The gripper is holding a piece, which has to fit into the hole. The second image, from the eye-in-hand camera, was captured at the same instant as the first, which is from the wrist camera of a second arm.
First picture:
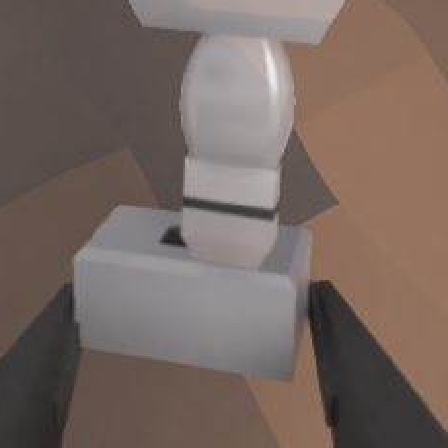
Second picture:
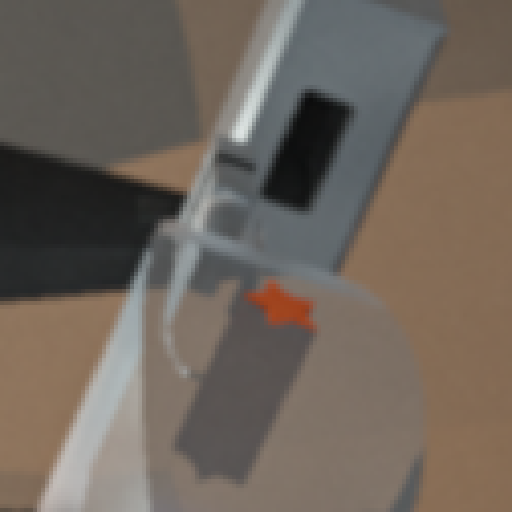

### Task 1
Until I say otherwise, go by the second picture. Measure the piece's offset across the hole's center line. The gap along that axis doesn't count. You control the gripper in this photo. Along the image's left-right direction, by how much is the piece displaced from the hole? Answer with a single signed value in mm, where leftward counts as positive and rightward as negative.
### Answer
+10.0 mm
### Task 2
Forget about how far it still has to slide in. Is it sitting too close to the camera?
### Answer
No
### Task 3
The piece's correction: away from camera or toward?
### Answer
Toward the camera.
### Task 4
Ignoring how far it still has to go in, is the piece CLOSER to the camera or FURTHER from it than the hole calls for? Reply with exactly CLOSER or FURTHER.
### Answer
FURTHER
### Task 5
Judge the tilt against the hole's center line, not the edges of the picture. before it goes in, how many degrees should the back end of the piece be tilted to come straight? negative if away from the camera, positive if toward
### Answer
+2°
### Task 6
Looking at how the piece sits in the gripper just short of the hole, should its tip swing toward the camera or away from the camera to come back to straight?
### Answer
Its tip should swing 2° away from the camera.
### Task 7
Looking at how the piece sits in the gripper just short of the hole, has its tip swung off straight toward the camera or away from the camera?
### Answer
Its tip has swung 2° toward the camera.
